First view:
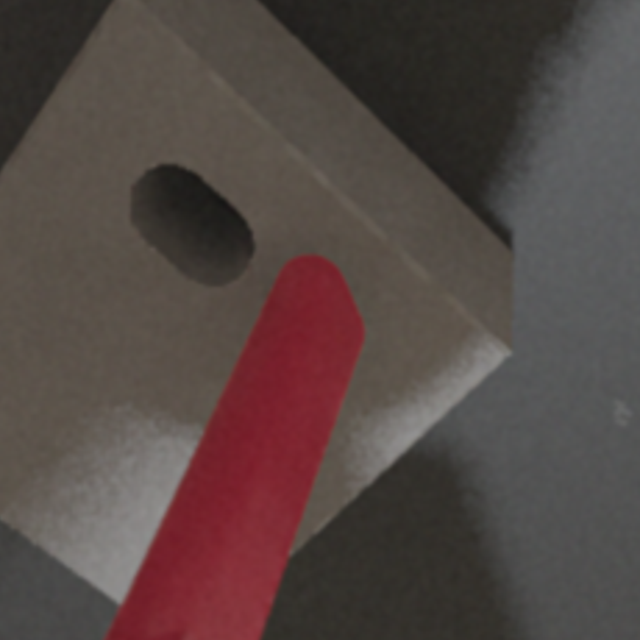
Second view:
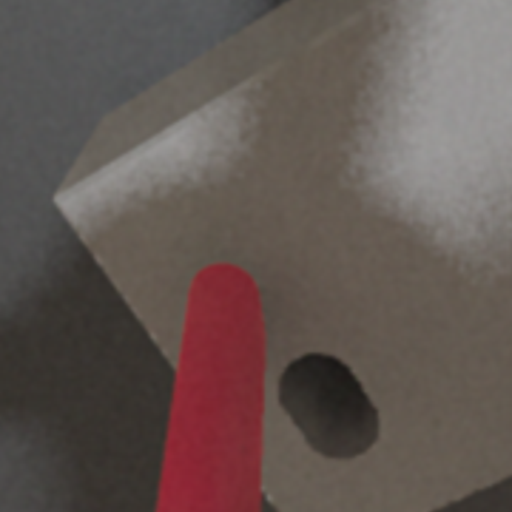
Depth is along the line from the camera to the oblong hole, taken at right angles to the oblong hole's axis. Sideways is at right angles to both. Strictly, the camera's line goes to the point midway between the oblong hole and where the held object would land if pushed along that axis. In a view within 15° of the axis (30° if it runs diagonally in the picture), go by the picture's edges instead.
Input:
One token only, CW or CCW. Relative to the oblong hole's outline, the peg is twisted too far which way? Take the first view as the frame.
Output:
CW

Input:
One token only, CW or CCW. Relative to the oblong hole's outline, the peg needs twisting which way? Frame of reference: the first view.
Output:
CCW

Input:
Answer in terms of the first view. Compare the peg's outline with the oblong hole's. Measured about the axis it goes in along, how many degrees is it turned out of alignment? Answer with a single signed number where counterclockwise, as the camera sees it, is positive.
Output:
-25 degrees

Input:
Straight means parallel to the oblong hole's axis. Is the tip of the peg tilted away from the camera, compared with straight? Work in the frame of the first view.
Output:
No

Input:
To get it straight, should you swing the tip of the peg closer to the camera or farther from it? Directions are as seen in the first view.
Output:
farther

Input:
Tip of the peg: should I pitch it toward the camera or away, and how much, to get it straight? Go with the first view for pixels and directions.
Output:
Away, 4°

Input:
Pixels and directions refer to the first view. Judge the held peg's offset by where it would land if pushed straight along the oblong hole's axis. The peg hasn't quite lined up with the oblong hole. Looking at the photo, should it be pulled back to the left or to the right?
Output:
It should be pulled back to the left.

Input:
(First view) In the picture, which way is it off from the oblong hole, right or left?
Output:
right

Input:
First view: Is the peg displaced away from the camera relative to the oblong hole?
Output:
Yes

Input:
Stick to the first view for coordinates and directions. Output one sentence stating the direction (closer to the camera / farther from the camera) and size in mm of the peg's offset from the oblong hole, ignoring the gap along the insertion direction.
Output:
The peg is 1.7 mm farther from the camera.

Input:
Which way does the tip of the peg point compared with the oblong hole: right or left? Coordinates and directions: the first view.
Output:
Right

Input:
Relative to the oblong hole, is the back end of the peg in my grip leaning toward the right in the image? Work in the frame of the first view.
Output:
No

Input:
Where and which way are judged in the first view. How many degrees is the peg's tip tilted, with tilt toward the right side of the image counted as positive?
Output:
3°
